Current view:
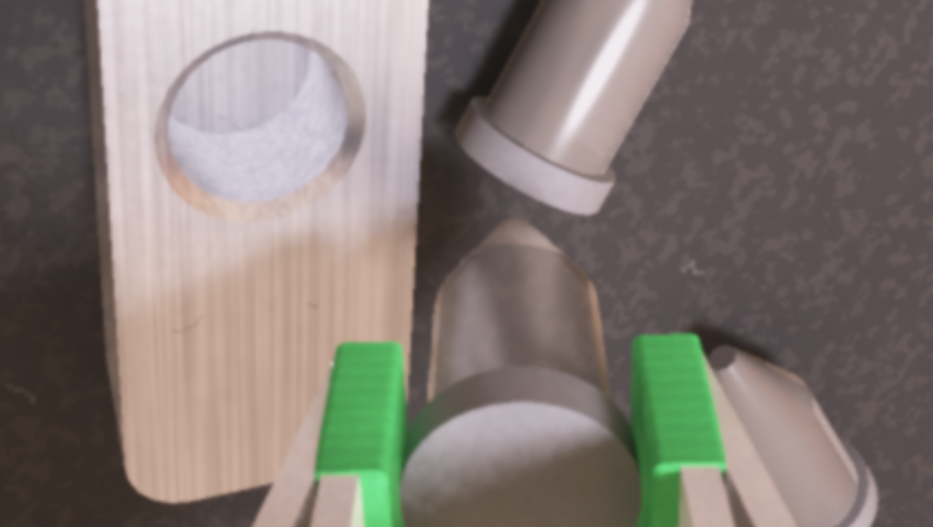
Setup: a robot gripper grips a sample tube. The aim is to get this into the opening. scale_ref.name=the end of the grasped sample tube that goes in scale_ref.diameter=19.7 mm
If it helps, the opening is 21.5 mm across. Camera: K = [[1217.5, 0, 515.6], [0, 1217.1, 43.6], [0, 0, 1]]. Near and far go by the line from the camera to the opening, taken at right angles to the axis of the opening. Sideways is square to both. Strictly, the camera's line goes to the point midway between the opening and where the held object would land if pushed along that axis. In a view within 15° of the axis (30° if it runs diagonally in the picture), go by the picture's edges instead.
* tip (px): x=514, y=233
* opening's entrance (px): x=264, y=129
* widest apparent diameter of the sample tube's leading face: 37 px
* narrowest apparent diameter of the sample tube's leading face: 31 px
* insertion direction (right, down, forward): [-0.39, -0.37, 0.84]
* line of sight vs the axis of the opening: 29°
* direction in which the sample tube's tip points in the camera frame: [-0.01, -0.40, 0.92]
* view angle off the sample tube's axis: 32°
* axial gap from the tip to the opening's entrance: 2.6 mm
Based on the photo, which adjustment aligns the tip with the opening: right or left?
left
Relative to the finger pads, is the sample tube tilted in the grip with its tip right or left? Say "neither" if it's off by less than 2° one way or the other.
neither
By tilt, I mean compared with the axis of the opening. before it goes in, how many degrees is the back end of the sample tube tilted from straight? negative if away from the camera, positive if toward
+10°
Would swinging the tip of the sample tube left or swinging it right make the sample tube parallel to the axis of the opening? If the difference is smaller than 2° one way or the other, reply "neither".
left
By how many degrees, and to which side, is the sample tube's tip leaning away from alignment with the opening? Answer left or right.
20 degrees, right
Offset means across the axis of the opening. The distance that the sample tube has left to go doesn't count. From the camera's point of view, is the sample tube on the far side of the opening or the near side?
The far side
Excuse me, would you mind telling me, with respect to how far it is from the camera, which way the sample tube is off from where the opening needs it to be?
Too far from the camera
